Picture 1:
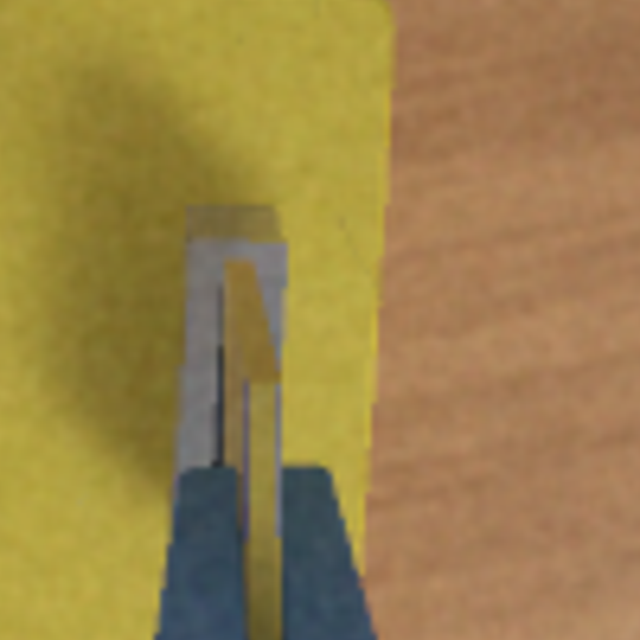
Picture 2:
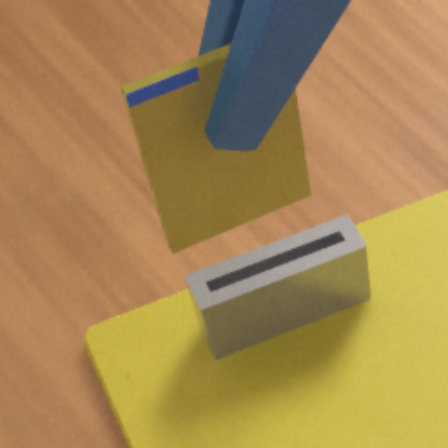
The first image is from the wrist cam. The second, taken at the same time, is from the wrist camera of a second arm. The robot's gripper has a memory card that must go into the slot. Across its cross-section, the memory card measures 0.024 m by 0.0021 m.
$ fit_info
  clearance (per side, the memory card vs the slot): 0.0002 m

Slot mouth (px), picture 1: [230, 416]
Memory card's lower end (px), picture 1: [238, 409]
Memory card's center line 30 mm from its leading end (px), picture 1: [262, 552]
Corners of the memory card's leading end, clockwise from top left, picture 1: [224, 258], [252, 257], [251, 554], [224, 555]
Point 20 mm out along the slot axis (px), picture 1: [242, 499]
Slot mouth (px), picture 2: [276, 261]
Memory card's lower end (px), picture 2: [240, 220]
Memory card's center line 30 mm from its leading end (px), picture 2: [207, 70]
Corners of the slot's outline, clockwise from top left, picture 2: [205, 282], [339, 230], [345, 240], [210, 292]
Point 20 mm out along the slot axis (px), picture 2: [259, 174]
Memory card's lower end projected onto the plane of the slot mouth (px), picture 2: [251, 271]
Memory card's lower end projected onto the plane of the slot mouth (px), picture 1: [231, 364]
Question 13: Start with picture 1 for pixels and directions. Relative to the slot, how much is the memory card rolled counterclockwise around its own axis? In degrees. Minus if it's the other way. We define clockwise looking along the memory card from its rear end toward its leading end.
+3
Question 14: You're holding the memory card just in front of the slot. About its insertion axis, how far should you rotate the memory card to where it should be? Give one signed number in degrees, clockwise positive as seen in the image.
+3°
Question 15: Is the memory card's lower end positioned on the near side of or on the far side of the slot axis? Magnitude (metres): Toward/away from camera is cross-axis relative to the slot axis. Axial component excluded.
Near side, 0.0044 m
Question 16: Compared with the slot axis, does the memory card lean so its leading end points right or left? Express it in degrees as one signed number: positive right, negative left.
0
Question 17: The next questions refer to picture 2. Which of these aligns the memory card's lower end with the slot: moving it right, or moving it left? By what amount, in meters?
Right, 0.0044 m
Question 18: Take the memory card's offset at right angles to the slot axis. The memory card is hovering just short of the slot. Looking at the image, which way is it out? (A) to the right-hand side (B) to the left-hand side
B
